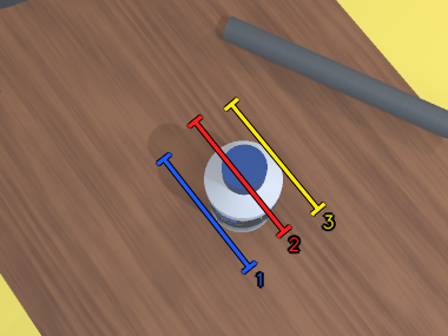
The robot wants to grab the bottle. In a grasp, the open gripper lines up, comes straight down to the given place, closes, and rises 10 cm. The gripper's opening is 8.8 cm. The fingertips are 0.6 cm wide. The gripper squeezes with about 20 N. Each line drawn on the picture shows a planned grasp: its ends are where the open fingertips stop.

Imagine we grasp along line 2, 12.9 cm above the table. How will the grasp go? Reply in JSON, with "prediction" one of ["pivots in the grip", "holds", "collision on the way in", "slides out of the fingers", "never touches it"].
{"prediction": "holds"}
